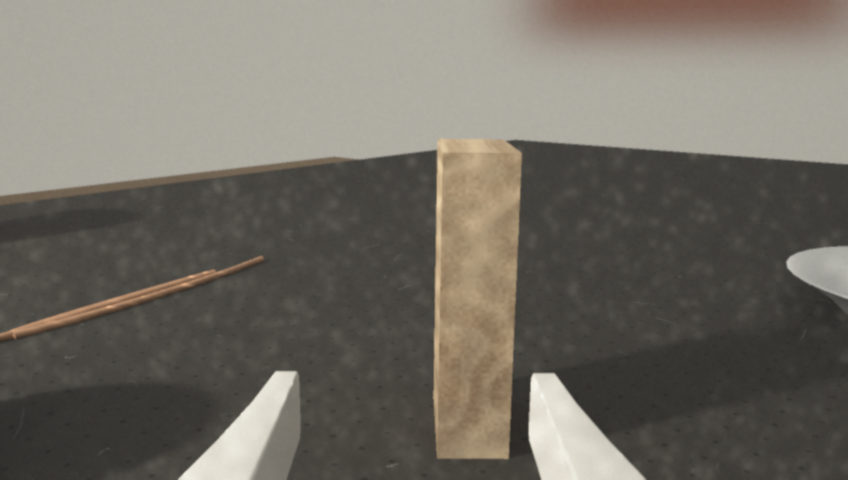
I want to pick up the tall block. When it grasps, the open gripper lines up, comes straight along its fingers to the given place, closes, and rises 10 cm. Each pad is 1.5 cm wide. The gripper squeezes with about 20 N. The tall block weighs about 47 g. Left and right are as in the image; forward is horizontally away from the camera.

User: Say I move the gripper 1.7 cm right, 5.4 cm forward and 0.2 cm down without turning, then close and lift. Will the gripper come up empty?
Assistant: Yes.

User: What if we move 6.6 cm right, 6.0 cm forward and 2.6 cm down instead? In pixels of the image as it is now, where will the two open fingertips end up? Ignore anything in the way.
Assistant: [560, 396] and [719, 397]

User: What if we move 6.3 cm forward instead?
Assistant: [336, 304] and [498, 306]
